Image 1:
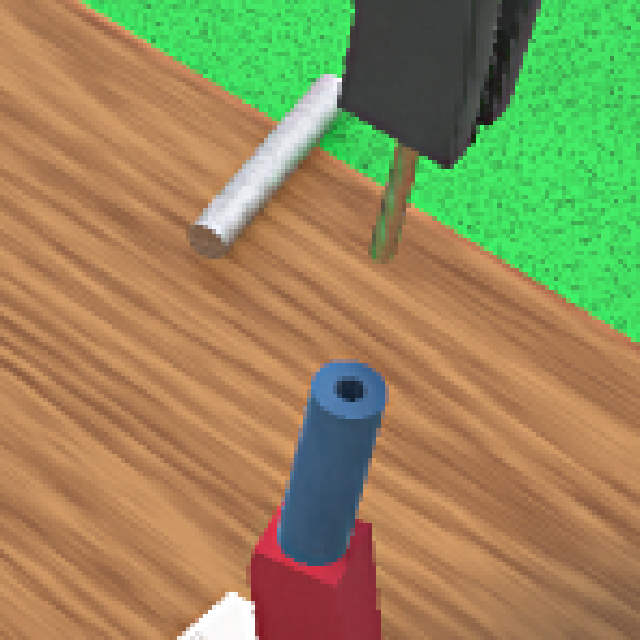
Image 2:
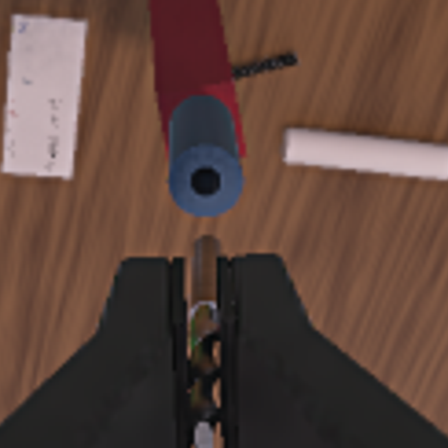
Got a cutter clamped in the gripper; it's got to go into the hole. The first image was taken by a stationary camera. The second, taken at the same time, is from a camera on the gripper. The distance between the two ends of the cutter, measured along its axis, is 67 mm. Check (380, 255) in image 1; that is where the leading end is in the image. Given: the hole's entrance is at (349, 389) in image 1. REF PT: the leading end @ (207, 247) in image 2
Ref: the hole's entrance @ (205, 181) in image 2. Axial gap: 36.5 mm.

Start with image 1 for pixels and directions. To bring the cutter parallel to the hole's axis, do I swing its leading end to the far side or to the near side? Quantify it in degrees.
far side, 1 degree
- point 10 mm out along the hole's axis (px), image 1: (358, 354)
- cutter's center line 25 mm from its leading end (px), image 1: (406, 157)
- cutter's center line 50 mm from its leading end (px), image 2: (205, 376)
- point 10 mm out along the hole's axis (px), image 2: (206, 196)
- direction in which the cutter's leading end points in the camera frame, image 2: [0.00, -0.40, 0.92]
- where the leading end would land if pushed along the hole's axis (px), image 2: (203, 185)
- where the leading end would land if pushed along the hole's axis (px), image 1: (348, 385)
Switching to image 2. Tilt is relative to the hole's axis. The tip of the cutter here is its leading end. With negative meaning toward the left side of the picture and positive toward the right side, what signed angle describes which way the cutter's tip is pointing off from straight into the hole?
+2°
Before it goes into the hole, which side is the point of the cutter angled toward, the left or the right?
It's angled toward the right.
